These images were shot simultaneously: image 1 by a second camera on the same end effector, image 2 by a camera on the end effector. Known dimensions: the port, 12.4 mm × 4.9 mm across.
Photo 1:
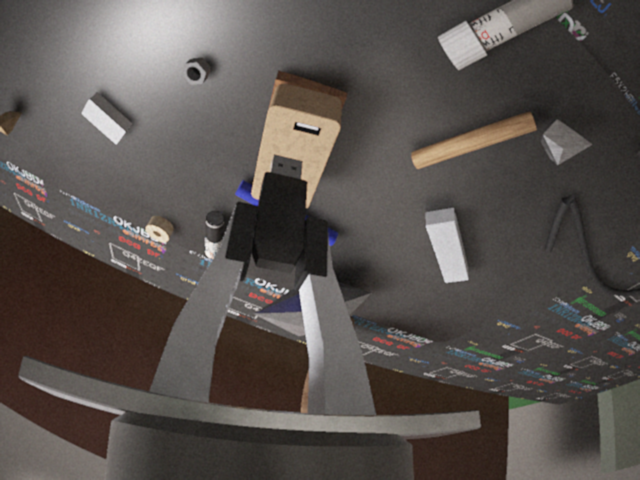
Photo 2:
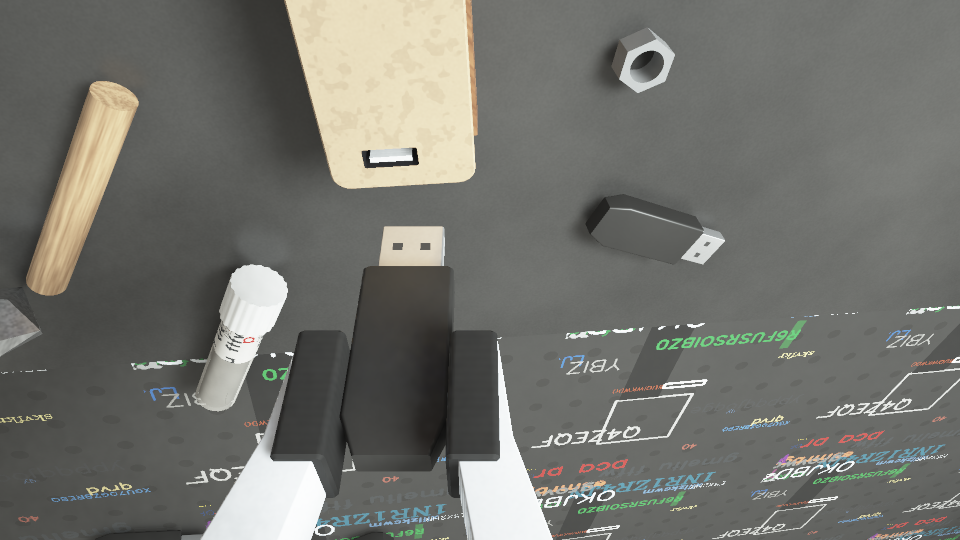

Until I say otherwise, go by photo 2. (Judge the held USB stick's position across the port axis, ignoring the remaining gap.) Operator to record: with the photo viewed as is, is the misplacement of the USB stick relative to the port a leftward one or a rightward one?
Rightward
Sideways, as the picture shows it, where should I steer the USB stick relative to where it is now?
Further left
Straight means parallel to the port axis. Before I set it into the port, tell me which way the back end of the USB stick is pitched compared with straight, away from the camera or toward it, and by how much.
Away from the camera by 2°
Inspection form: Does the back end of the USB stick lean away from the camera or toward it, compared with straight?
The back end leans 2° away from the camera.
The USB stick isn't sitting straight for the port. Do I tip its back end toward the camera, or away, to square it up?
Toward
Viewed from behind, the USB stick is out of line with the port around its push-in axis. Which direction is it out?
Clockwise
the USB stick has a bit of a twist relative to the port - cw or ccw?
cw
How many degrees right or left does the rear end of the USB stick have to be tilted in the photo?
2° right.
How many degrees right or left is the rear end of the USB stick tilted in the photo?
2° left.
